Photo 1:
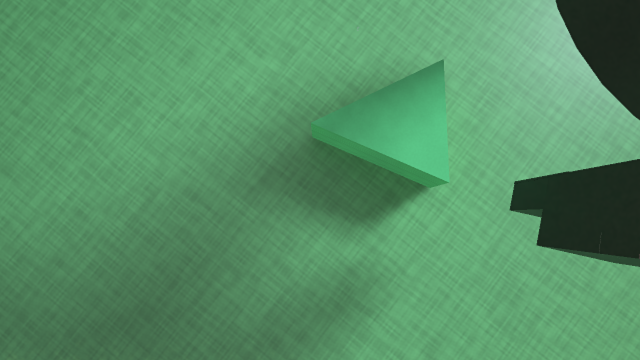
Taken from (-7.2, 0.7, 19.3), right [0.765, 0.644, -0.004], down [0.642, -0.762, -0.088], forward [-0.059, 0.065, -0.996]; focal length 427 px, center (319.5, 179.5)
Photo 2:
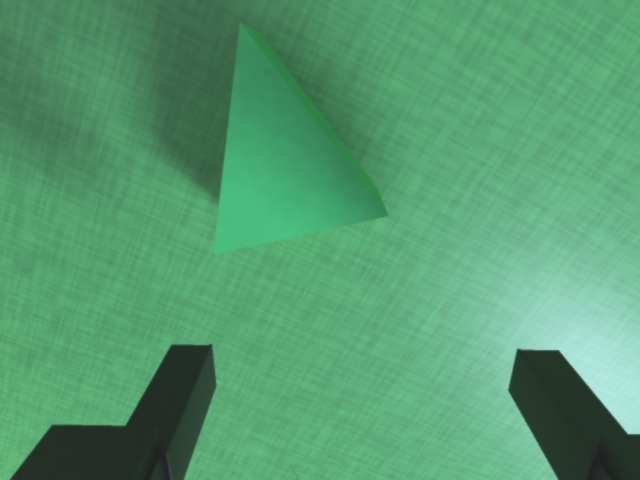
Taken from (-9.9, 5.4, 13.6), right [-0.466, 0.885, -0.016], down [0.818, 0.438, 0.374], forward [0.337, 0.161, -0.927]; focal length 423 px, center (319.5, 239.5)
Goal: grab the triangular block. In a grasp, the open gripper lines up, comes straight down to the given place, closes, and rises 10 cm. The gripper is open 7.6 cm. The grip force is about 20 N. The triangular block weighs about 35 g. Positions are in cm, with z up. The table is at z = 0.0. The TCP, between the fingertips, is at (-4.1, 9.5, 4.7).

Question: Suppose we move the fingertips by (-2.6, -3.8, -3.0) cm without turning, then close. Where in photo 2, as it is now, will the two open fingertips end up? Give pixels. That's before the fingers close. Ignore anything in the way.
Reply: (152, 181) and (417, 184)

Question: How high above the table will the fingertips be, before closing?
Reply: 1.7 cm

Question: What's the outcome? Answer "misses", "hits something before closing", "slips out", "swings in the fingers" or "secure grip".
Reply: secure grip

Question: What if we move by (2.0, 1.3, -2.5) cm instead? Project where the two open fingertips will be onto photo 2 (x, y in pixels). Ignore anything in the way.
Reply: (245, 374) and (474, 377)

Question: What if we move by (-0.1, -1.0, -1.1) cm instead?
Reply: (192, 324) and (467, 327)
